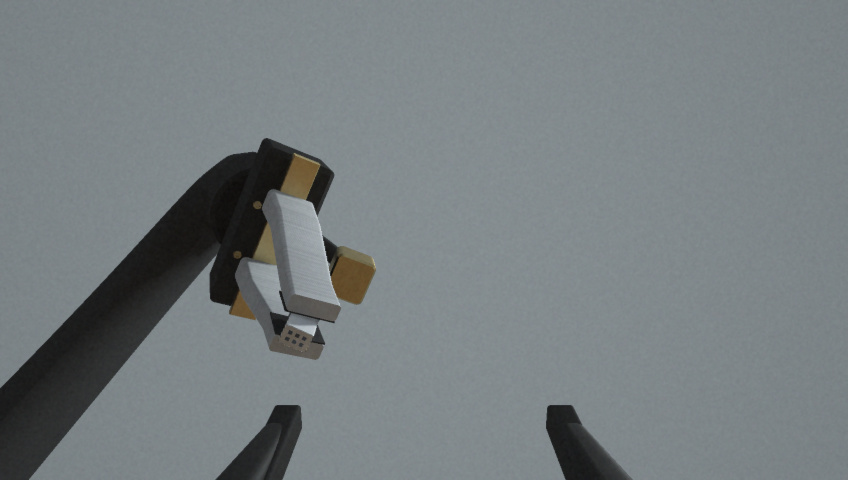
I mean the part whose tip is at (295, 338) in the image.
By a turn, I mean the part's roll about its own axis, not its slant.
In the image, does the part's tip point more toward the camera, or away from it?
Toward
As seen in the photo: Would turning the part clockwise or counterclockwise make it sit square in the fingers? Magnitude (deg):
Counterclockwise, 3°
